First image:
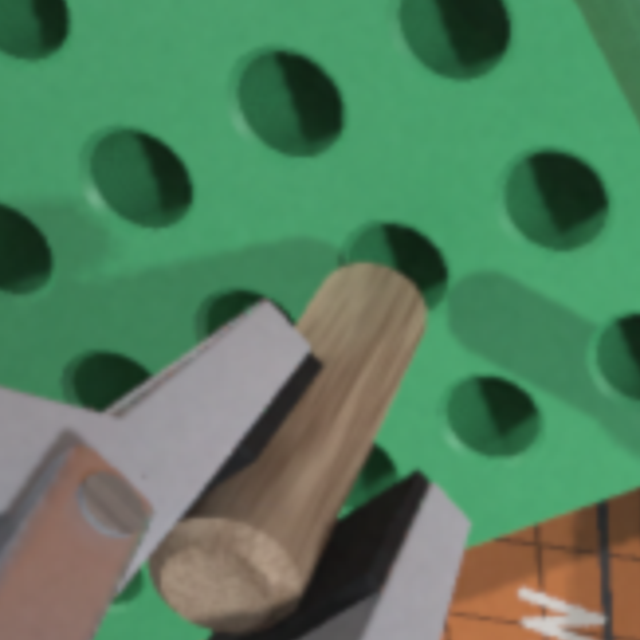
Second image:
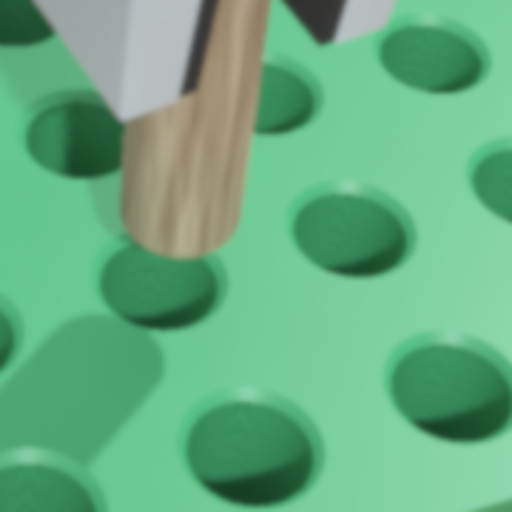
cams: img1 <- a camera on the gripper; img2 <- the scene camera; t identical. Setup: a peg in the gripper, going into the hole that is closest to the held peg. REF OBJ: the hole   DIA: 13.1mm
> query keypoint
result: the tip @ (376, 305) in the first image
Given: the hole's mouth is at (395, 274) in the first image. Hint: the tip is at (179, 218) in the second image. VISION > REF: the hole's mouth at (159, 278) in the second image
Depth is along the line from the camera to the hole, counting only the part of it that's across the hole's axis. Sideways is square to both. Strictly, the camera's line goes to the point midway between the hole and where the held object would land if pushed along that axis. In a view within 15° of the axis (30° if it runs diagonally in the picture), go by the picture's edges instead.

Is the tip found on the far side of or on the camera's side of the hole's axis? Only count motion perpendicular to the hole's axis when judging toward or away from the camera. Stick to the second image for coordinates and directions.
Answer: Camera's side
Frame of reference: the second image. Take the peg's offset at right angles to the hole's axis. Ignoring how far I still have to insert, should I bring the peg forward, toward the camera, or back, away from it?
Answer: I should bring it back.
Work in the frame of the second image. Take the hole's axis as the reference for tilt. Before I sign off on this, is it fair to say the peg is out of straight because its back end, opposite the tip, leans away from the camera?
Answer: No
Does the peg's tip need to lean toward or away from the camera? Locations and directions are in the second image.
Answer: It needs to lean toward the camera.
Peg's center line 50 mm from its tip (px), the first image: (226, 574)
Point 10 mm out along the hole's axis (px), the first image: (368, 308)
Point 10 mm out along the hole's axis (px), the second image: (168, 214)
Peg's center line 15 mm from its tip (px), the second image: (189, 124)
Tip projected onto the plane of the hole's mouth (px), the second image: (169, 290)
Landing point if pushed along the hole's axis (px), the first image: (406, 267)
